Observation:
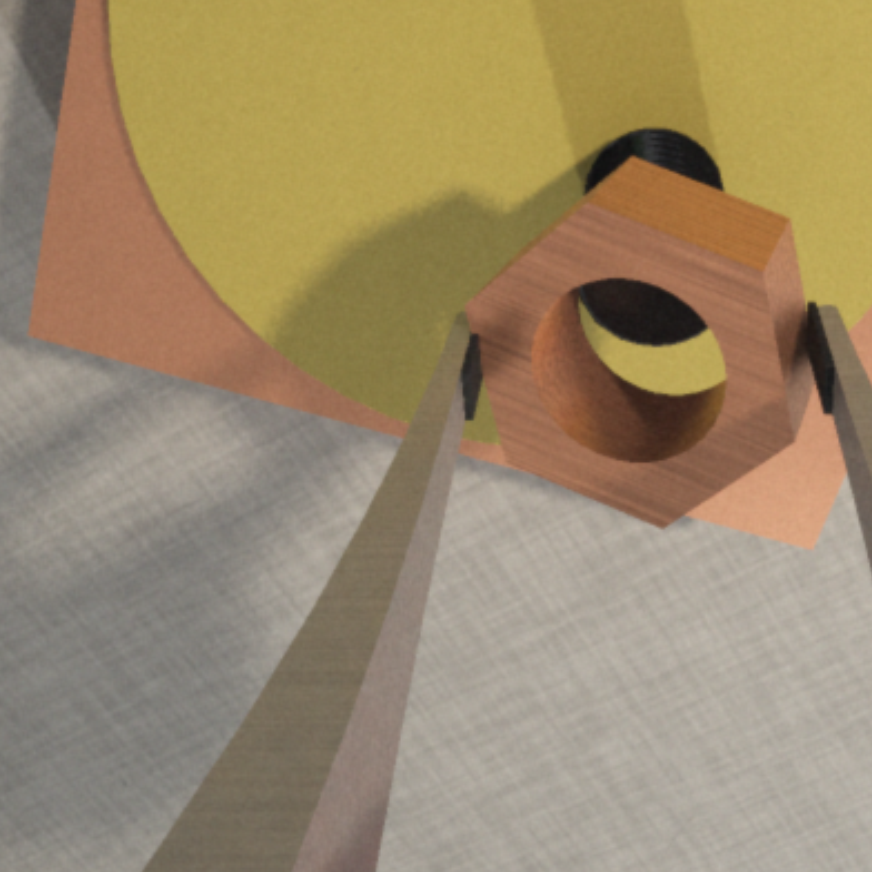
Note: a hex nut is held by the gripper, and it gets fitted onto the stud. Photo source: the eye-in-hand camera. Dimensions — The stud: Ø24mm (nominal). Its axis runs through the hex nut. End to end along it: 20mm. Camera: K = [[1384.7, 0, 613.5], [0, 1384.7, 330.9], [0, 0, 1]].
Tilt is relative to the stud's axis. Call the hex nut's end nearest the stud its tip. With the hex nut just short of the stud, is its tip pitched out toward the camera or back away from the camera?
Back away from the camera
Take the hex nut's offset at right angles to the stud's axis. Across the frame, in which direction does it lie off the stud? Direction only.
right
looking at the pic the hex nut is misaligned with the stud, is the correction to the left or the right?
to the left
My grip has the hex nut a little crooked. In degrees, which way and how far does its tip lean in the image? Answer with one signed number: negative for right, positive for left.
-15°
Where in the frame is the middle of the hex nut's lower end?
[666, 311]
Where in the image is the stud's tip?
[656, 276]
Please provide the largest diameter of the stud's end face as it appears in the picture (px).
151 px
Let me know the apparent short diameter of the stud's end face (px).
138 px
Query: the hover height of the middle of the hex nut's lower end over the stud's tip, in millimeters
11.7 mm
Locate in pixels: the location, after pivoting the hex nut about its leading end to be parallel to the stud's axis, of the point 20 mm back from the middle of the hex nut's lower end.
[669, 377]
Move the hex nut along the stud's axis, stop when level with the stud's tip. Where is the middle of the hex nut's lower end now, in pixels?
[664, 278]
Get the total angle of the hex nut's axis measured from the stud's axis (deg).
15°
